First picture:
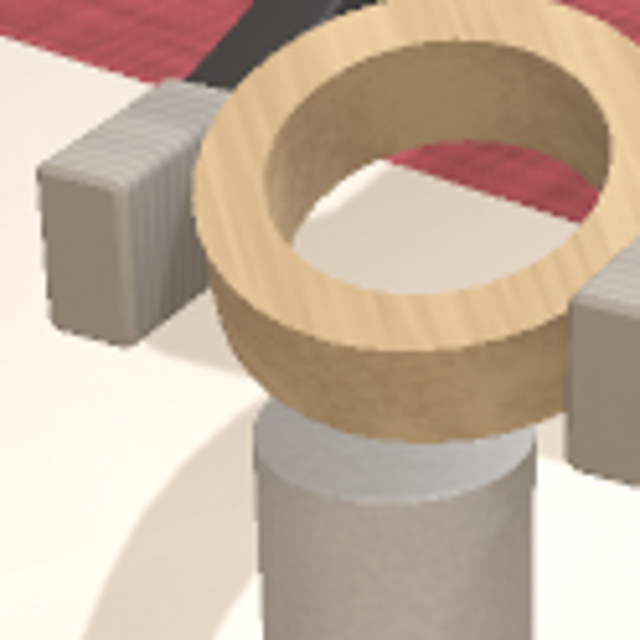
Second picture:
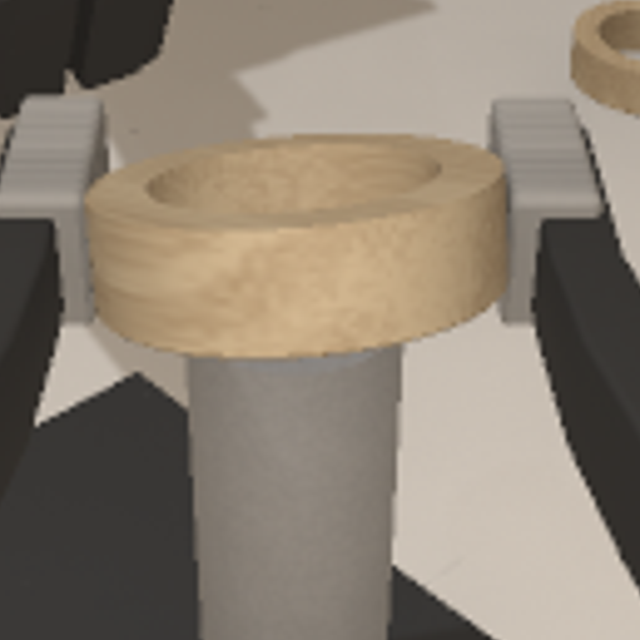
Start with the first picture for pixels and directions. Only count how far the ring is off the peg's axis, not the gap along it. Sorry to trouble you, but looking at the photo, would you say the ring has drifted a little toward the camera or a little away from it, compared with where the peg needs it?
away
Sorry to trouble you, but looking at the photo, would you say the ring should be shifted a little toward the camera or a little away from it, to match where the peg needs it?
toward
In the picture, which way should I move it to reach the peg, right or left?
left
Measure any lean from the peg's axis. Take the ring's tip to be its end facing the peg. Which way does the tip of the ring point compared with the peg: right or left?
Right
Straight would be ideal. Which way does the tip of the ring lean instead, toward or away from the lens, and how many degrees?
Away from the lens, 19°
